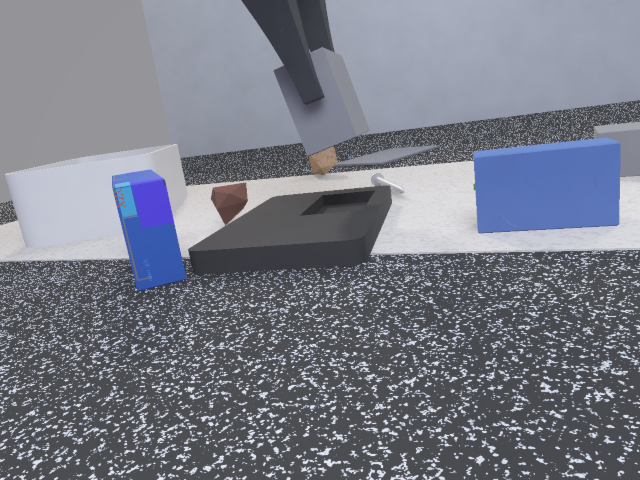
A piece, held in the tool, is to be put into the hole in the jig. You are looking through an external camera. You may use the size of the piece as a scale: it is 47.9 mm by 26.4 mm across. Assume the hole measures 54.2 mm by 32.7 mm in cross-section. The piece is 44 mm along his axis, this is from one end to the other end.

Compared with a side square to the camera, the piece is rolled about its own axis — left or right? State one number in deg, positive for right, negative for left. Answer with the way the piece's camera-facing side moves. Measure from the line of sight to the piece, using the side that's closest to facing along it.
-12
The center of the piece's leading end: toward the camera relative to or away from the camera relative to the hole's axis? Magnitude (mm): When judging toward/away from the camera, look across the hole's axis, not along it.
Hard to tell from this view: probably between 6 mm toward and 7 mm away. I'd look again from closer, or from another side.
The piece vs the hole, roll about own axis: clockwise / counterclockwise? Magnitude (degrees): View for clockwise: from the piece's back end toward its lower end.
0°
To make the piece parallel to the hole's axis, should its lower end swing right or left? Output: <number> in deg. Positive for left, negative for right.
+14
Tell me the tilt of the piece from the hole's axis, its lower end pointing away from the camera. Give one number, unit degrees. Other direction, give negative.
-3
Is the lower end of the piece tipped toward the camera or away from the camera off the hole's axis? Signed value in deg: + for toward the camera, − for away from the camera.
+3
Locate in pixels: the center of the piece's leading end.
(341, 142)
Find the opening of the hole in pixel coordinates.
(340, 201)
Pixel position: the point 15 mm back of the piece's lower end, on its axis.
(330, 115)
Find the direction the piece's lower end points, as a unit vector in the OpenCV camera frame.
[0.37, 0.91, 0.18]
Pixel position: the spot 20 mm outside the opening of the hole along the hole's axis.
(335, 165)
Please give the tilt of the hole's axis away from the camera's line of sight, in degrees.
79°
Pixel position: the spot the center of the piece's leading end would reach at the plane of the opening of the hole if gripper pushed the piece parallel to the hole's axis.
(348, 201)
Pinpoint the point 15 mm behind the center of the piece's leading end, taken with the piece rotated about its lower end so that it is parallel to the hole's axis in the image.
(337, 113)
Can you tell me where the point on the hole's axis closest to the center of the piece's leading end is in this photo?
(332, 143)
